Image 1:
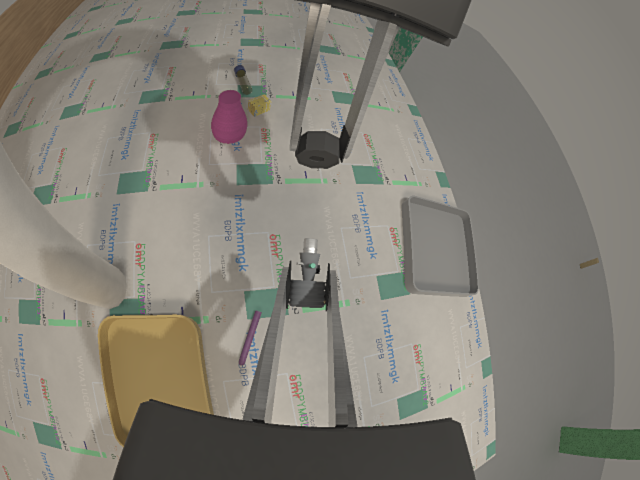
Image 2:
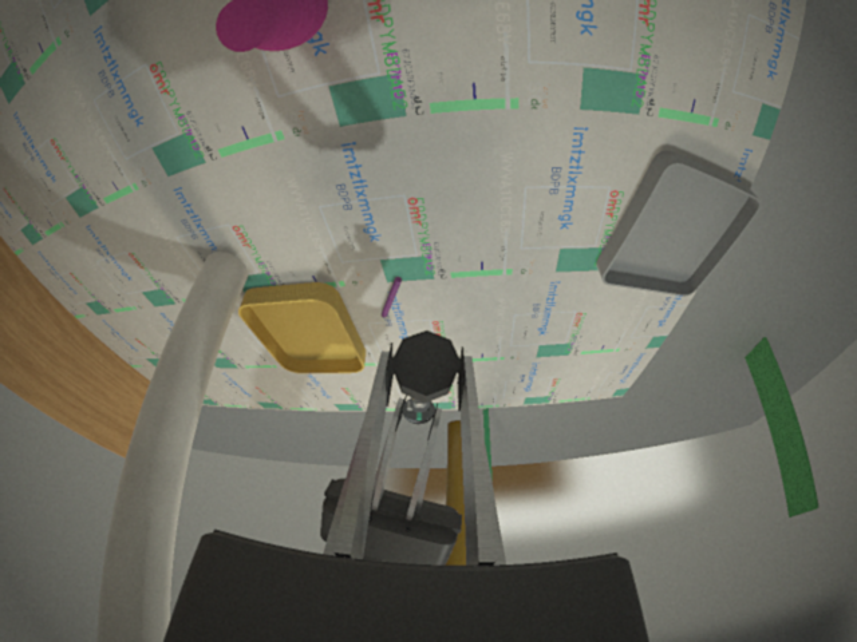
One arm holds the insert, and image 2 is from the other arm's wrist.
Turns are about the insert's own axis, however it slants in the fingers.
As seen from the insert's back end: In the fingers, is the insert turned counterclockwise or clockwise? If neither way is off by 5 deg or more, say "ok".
Clockwise
